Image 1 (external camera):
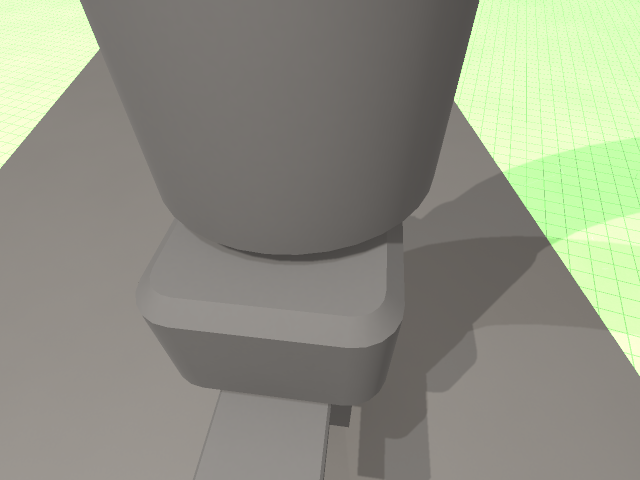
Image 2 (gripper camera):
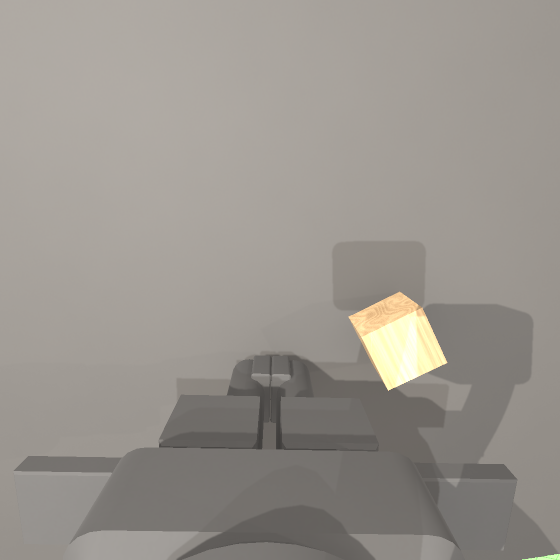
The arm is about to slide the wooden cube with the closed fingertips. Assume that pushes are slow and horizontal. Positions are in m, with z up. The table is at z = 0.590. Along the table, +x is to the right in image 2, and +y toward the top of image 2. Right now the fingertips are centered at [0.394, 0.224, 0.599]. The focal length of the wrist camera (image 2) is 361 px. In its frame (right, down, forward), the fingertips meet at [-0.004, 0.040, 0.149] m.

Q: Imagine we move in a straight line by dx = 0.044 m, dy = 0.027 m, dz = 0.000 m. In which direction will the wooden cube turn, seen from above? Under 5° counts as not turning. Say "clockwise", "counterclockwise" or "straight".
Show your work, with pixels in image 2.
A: The push goes from [271, 377] to [381, 315].
In image 2, it goes mostly right.
The center of mass is at [394, 338]. Projected to the push's height, it's at [391, 335].
The push's line passes above the center of mass.
Pushing right, above the center of mass, turns it clockwise.
Answer: clockwise

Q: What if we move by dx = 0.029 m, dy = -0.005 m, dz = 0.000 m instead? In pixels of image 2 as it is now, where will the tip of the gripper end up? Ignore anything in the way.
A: [340, 389]

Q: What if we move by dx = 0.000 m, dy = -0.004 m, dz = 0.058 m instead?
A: [268, 500]
